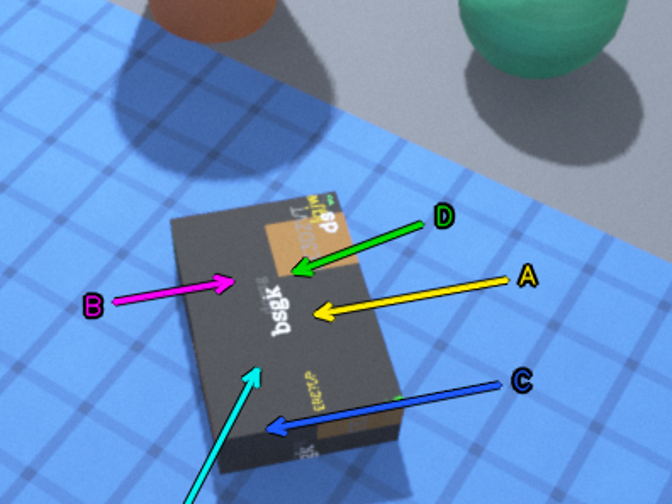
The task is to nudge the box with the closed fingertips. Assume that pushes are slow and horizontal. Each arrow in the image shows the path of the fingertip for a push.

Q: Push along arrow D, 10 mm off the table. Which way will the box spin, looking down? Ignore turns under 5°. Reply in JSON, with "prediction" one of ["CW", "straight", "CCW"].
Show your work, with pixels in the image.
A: The push goes from (420, 224) to (295, 271).
In the image, it goes mostly left.
The center of mass is at (280, 326).
The push's line passes above the center of mass.
Pushing left, above the center of mass, turns it counterclockwise.
Answer: {"prediction": "CCW"}
